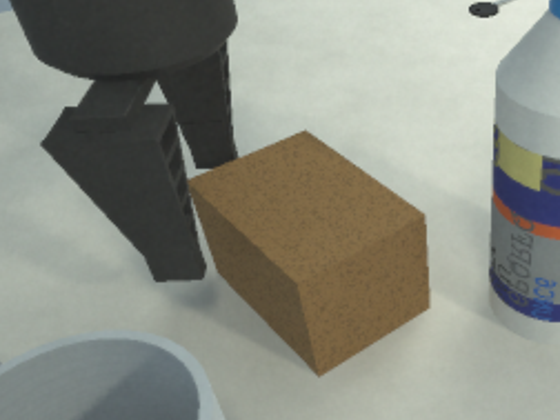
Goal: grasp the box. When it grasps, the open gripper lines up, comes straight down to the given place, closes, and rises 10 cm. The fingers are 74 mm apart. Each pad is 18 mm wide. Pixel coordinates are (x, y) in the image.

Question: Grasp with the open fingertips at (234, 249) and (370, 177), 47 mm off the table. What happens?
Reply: It's held firmly, and lifts cleanly.
